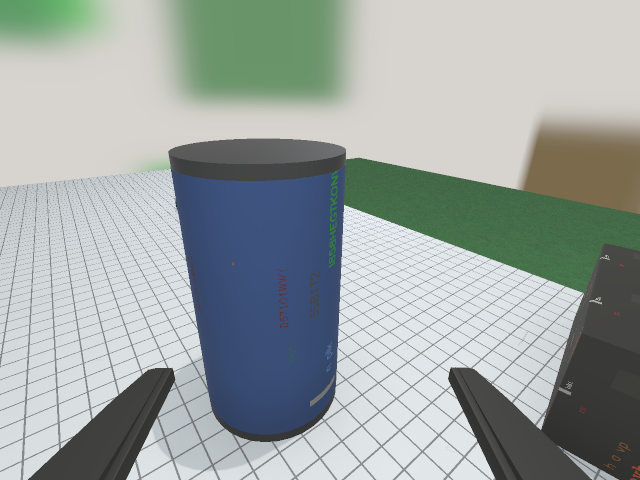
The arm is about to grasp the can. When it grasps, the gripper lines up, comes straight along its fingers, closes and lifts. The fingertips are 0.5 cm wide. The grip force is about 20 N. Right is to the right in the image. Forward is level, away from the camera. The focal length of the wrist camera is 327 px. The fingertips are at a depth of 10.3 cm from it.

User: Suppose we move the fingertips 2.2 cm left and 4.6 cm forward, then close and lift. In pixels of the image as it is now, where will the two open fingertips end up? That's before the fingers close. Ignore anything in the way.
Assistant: (168, 292) and (362, 292)

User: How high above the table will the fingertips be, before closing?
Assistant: 6.1 cm

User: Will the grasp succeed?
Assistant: Yes

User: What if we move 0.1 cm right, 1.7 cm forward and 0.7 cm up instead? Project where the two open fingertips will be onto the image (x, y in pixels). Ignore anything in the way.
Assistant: (195, 321) and (438, 321)

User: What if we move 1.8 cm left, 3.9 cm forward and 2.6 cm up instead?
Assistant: (156, 244) and (377, 245)

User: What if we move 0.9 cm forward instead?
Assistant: (185, 353) and (439, 353)

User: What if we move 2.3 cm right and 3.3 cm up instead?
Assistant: (241, 282) and (553, 283)
